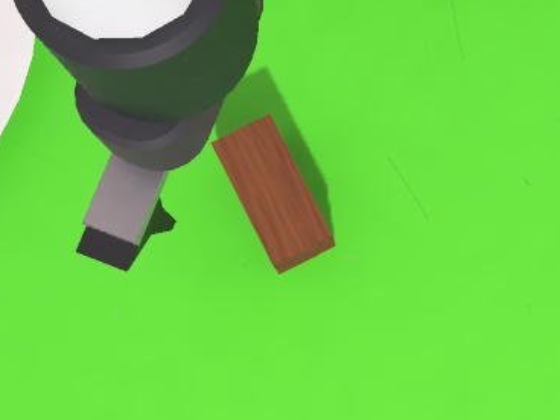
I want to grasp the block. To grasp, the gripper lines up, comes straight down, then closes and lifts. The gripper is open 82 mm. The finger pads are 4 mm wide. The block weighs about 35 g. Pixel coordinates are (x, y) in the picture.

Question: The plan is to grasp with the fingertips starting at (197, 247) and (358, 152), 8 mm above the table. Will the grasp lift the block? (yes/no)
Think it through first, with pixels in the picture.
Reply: Way in: clear.
The fingers overlap it by 27 mm from their tips.
Width at the pads: 27 mm
Once gripped, the pads press on it head-on.
Weight: about 35 g
Center of mass: (274, 195), 1 mm horizontally from the middle of where it's gripped
The pads can hold that.
Answer: yes
